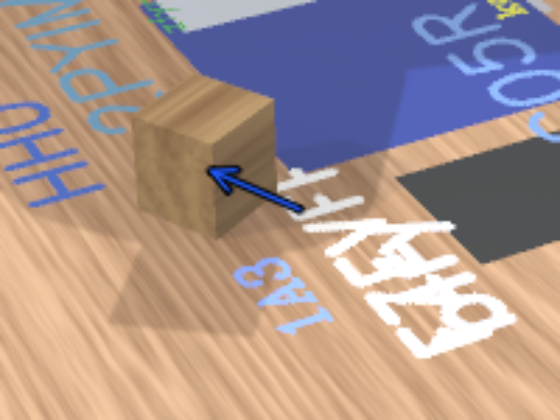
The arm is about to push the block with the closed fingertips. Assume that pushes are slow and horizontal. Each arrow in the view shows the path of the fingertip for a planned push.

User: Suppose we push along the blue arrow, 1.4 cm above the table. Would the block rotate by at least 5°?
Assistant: Yes

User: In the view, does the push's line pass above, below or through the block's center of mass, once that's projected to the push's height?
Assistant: Below it

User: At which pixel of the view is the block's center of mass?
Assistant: [205, 155]

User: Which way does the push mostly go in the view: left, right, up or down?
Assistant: left
